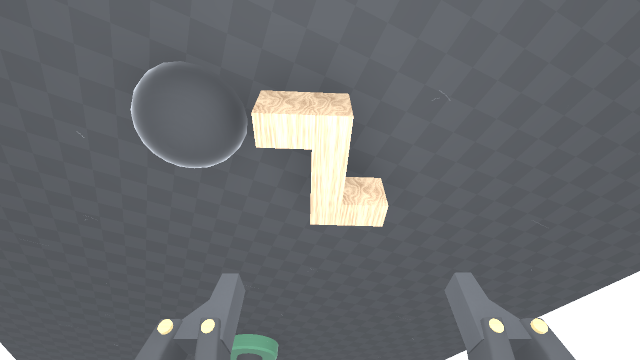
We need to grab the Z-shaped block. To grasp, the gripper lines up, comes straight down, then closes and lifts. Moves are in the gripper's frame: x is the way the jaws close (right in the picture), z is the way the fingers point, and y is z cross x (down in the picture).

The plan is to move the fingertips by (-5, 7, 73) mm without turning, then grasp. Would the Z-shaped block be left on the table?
Yes.
